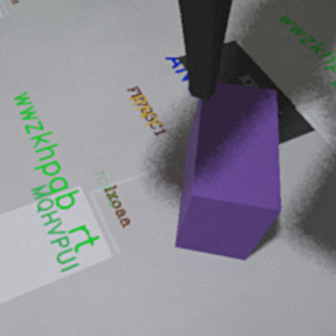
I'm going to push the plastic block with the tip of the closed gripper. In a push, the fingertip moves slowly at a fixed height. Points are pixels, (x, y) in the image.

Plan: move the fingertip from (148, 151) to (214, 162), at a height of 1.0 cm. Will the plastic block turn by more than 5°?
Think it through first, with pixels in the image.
In the image, it goes mostly right.
The center of mass is at (224, 170). Projected to the push's height, it's at (217, 188).
The push's line passes above the center of mass.
Pushing right, above the center of mass, turns it clockwise.
Answer: Yes
